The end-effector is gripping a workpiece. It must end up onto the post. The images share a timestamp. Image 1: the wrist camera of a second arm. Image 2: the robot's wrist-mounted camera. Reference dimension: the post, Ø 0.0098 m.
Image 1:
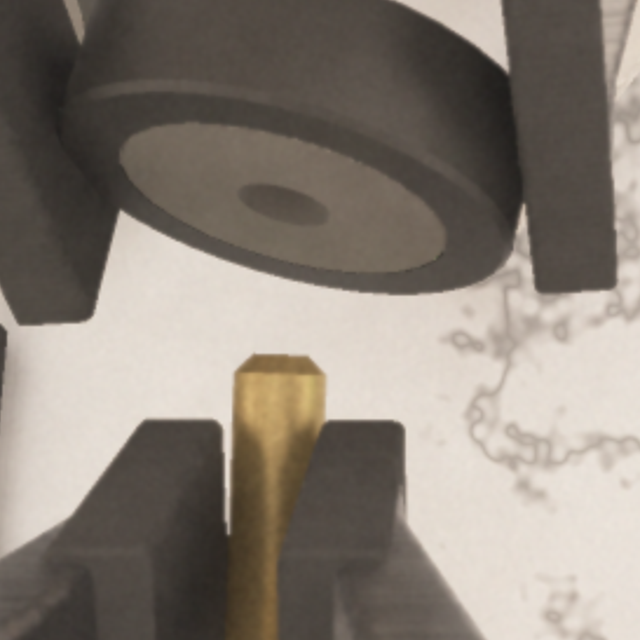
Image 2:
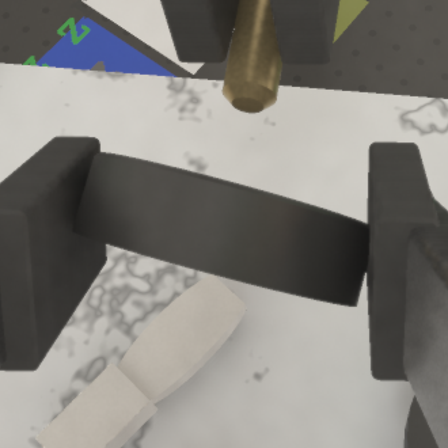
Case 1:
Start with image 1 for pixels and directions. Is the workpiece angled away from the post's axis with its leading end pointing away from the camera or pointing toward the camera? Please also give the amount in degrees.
16° toward
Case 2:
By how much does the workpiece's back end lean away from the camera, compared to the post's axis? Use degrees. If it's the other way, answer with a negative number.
16
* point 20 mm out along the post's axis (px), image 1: (287, 162)
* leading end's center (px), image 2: (237, 191)
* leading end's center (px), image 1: (284, 205)
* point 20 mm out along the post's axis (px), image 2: (229, 210)
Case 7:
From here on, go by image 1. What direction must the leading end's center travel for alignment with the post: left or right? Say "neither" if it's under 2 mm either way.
neither
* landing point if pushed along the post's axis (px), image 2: (251, 110)
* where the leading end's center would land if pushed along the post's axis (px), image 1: (279, 354)
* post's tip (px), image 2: (247, 105)
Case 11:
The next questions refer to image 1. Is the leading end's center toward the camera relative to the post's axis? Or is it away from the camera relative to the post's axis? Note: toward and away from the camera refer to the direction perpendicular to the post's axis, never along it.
away
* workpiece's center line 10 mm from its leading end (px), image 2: (221, 248)
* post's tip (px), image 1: (280, 354)
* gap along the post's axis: 0.0157 m
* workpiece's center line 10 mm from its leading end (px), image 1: (307, 120)
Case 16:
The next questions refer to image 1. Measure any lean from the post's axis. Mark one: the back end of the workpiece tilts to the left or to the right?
right
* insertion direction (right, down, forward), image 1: [-0.04, 1.00, 0.04]
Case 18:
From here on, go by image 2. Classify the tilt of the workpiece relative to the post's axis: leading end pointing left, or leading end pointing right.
right
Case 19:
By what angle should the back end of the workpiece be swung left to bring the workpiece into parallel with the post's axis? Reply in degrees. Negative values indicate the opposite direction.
-6
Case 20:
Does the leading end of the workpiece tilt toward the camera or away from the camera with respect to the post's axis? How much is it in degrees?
19° toward
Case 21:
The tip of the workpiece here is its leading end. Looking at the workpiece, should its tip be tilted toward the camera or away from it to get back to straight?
away
